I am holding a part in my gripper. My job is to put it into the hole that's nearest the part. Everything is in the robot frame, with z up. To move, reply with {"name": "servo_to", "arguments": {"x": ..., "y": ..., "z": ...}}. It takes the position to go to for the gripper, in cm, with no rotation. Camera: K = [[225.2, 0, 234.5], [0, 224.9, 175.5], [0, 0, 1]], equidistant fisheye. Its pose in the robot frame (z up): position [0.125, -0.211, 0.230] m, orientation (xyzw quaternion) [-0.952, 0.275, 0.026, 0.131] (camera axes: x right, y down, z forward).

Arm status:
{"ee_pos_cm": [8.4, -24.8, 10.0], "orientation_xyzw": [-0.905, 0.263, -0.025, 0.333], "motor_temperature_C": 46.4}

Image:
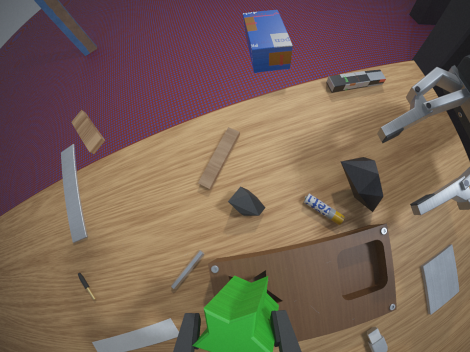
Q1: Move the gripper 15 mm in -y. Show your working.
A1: Now at [8.4, -24.8, 10.0]
Move by [0.0, -1.5, 0.0]
x: 8.4 + 0.0 = 8.4
y: -24.8 - 1.5 = -26.3
z: 10.0 + 0.0 = 10.0
Final answer: {"name": "servo_to", "arguments": {"x": 8.4, "y": -26.3, "z": 10.0}}
